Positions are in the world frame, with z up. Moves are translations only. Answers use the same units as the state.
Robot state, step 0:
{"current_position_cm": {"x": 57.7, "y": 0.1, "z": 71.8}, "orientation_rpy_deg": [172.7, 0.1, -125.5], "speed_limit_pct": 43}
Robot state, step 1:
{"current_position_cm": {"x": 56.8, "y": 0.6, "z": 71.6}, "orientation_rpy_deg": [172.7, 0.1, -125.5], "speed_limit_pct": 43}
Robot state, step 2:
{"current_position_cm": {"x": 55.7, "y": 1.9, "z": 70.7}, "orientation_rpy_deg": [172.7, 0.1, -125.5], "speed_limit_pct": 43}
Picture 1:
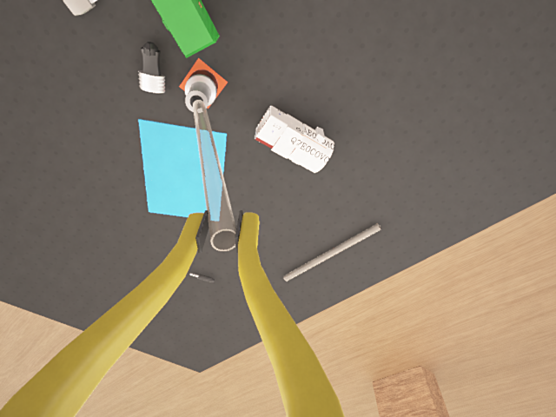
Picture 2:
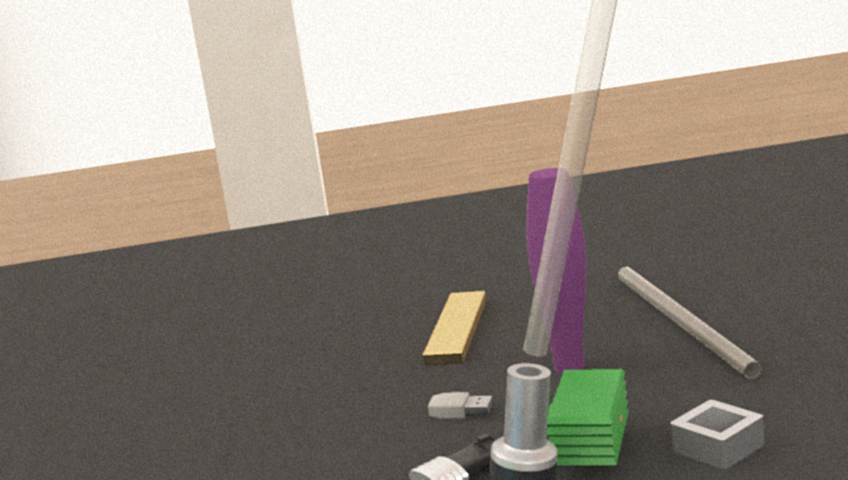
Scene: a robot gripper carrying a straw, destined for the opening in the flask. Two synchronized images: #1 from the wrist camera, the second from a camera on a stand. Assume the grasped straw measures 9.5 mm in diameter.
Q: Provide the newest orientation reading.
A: [172.7, 0.1, -125.5]
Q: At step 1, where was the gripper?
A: {"x": 56.8, "y": 0.6, "z": 71.6}
